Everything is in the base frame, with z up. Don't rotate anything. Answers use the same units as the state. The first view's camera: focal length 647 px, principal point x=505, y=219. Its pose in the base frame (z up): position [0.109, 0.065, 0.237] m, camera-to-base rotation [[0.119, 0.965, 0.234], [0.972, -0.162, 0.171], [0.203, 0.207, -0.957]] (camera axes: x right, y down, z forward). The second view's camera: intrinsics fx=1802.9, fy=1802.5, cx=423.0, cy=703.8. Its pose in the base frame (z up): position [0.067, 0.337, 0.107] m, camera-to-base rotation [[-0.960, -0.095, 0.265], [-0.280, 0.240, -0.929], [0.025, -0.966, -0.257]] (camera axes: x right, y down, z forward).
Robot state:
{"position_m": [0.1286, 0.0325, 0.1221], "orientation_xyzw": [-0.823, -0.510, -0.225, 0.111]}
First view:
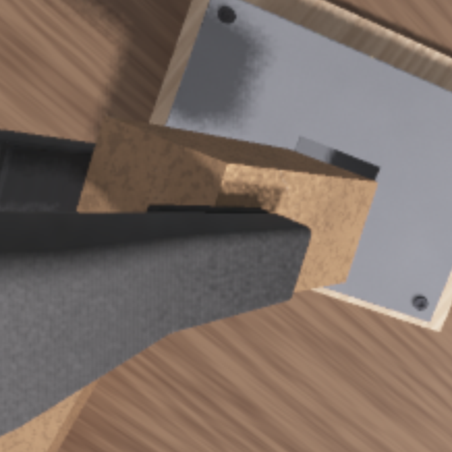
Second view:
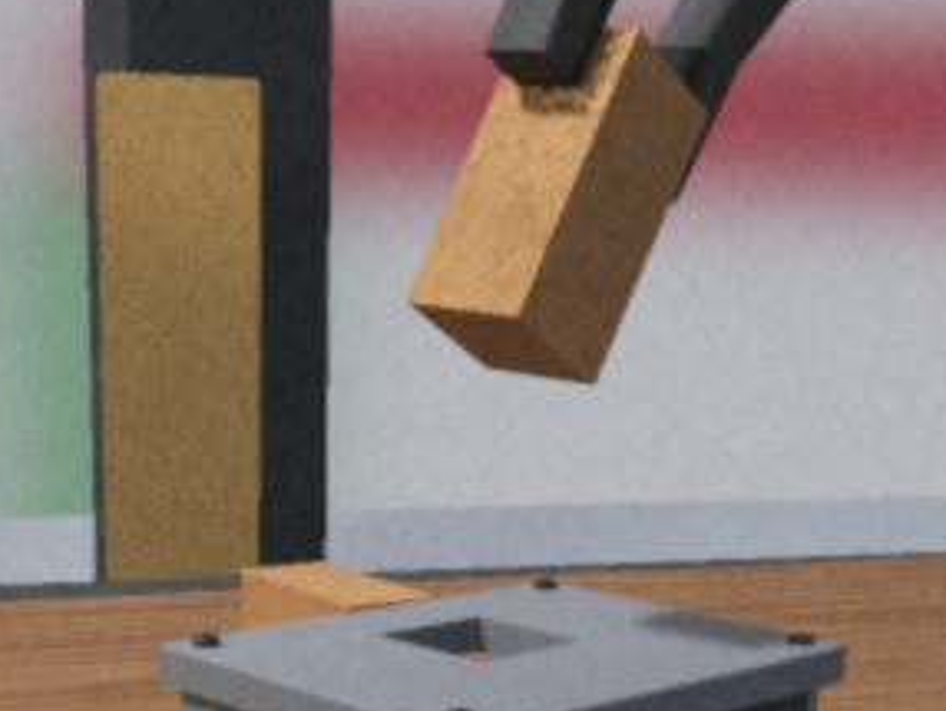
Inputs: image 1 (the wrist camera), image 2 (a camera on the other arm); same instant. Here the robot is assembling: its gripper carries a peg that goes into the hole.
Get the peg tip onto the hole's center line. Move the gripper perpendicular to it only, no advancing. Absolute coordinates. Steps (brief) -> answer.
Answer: Now at [0.1286, 0.0325, 0.1221]
Move by [0.0022, -0.0014, 0.0000]
x: 0.1286 + 0.0022 = 0.1308
y: 0.0325 - 0.0014 = 0.0311
z: 0.1221 + 0.0000 = 0.1221
Answer: [0.1308, 0.0311, 0.1221]
